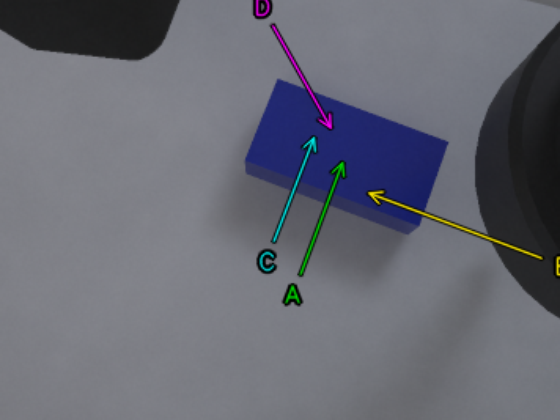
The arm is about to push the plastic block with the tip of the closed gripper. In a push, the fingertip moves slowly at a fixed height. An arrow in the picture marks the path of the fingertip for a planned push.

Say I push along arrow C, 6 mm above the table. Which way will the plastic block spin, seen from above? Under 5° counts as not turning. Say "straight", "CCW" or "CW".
CW
